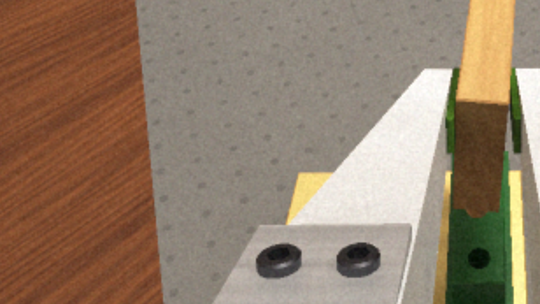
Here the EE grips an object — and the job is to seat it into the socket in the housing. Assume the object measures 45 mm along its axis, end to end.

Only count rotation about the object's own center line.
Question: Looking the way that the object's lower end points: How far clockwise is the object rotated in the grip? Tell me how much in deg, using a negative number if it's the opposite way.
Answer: 4
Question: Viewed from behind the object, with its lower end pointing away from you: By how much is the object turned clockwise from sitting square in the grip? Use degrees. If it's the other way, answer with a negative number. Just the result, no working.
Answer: 4
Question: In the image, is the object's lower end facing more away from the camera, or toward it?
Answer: Away
